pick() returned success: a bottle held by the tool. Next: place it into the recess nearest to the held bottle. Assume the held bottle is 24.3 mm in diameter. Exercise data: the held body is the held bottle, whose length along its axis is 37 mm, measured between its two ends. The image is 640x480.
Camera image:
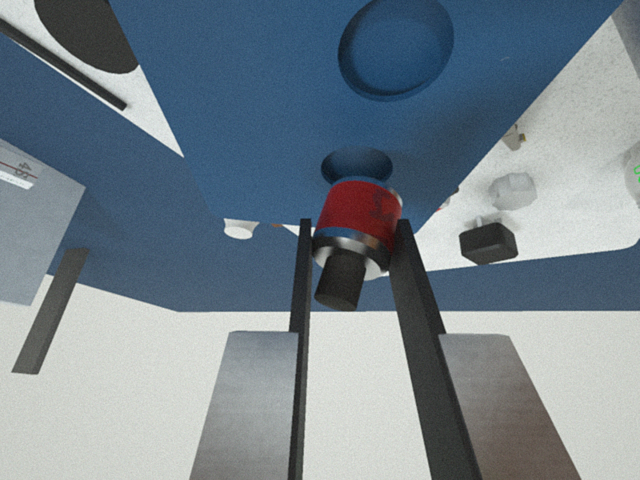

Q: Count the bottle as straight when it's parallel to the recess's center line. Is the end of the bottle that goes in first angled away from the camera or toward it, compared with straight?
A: away
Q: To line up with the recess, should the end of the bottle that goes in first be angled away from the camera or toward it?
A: toward
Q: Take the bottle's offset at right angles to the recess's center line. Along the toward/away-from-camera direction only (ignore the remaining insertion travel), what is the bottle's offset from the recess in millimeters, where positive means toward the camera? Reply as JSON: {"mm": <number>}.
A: {"mm": 6}
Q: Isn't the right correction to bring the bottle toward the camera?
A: No
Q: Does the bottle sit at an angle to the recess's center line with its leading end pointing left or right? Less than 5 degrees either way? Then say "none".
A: Right
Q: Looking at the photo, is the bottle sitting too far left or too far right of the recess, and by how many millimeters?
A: Too far right, 4 mm
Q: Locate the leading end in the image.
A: (366, 197)
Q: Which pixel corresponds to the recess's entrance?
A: (356, 170)
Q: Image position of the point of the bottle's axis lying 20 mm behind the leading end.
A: (350, 249)
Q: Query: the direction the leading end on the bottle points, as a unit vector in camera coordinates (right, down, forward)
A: [0.30, -0.84, 0.45]
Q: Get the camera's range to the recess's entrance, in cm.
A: 11.5 cm
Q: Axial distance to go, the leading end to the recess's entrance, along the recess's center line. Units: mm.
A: 15 mm
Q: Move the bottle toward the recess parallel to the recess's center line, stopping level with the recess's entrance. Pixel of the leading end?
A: (366, 160)
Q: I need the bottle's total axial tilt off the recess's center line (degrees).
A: 14 degrees
